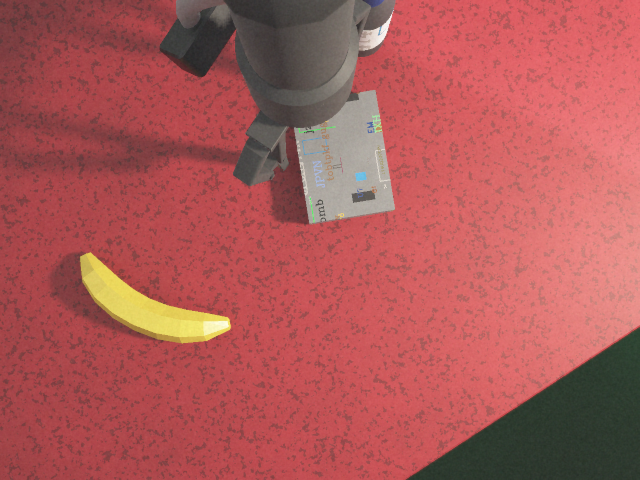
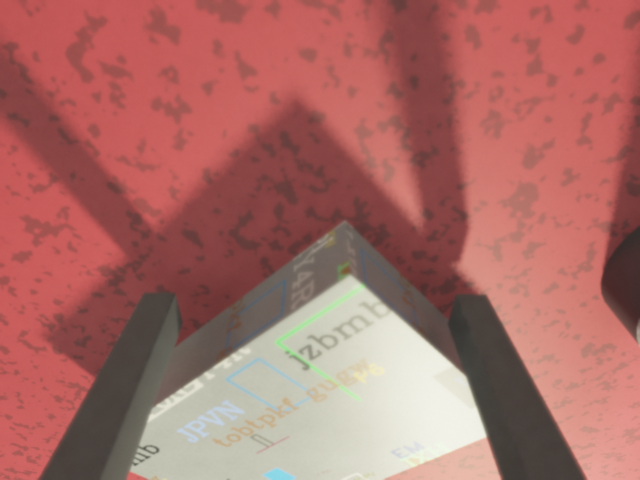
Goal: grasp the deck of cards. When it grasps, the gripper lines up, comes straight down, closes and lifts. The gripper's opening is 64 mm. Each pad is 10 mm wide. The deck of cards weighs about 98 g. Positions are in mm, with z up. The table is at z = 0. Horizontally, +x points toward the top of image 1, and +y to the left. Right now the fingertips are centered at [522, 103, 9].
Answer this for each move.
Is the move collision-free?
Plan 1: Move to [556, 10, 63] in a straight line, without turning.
No.
